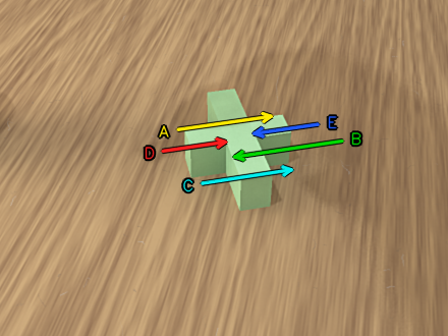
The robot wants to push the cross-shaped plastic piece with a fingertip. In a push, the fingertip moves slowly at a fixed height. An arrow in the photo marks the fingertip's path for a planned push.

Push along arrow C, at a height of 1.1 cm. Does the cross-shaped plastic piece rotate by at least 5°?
Yes.
